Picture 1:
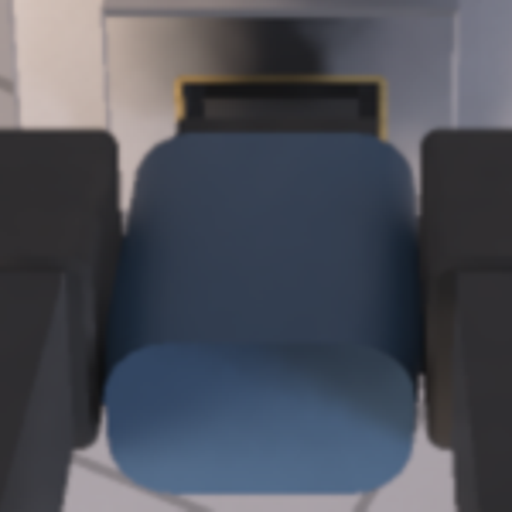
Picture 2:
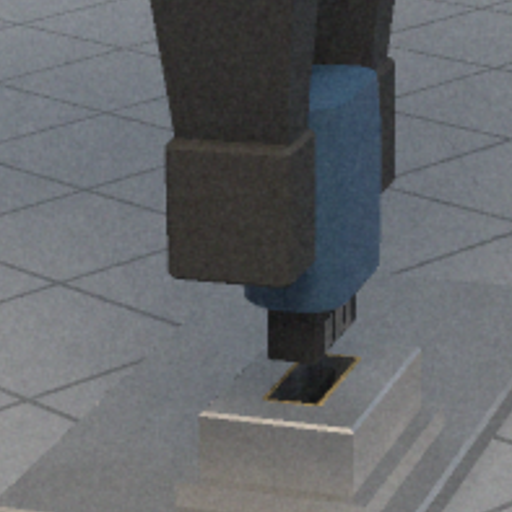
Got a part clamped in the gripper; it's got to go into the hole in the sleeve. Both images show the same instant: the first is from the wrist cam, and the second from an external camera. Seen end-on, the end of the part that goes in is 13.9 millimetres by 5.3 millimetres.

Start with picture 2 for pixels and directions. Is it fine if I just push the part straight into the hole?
Yes. It's lined up and straight, so push it straight in.
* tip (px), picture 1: [278, 148]
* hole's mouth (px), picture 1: [281, 115]
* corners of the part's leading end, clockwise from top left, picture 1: [177, 115], [379, 115], [378, 181], [179, 181]
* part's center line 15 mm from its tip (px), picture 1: [269, 279]
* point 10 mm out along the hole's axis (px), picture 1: [276, 194]
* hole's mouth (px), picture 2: [312, 378]
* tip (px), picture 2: [312, 340]
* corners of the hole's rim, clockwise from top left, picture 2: [308, 353], [357, 358], [317, 404], [266, 399]
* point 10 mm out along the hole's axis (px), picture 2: [312, 290]
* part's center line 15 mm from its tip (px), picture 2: [312, 206]
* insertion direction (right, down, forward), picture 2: [0.08, 0.92, 0.39]
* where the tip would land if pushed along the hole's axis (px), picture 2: [312, 378]
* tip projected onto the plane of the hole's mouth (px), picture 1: [281, 115]
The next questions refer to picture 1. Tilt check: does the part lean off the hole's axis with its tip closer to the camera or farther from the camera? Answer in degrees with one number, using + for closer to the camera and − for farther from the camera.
0
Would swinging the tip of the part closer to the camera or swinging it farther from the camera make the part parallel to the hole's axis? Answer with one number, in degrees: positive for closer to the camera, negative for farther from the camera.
0
